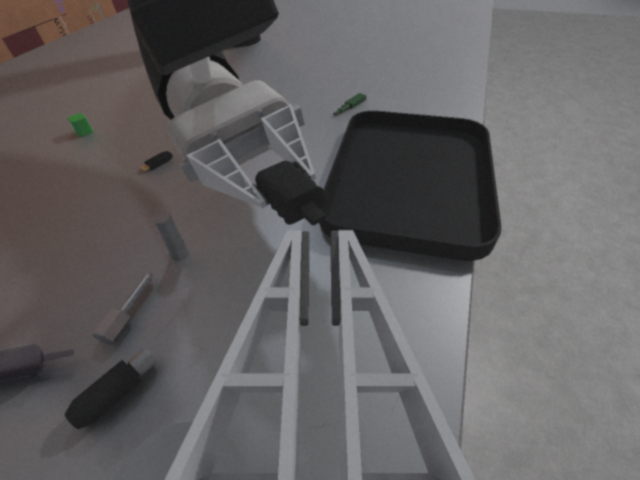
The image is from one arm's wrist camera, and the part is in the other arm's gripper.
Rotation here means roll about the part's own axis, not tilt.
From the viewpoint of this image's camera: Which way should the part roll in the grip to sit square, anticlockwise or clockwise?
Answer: anticlockwise
